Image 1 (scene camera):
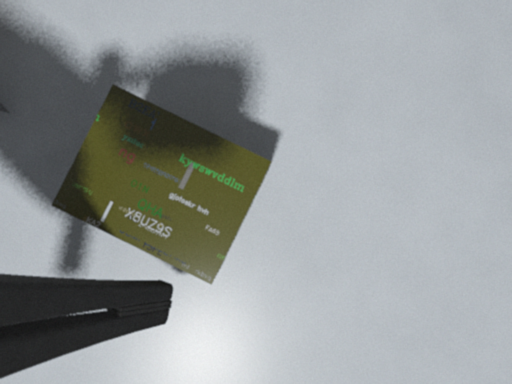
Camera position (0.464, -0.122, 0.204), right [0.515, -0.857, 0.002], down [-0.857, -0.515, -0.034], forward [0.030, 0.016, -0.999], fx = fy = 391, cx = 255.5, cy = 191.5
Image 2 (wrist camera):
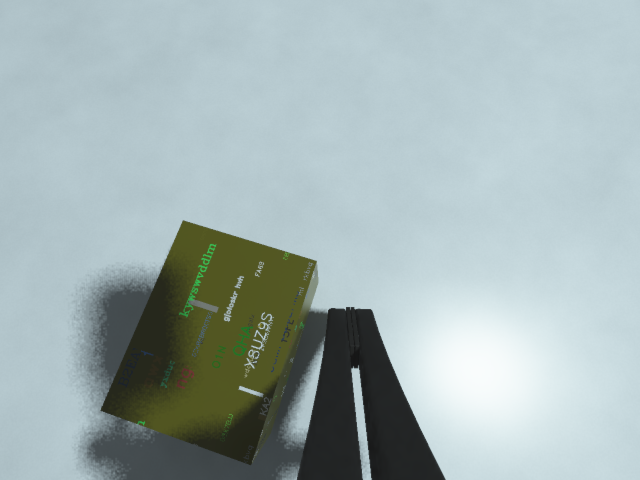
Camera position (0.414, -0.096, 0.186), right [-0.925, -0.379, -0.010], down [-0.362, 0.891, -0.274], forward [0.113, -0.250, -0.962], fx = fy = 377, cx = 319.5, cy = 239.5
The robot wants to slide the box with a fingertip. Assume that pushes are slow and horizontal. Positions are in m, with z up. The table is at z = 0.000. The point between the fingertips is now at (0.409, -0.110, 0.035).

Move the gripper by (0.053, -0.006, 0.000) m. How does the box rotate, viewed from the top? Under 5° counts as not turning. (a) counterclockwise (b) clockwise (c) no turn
a

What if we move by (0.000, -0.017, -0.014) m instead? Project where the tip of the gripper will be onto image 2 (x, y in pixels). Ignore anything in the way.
(361, 283)
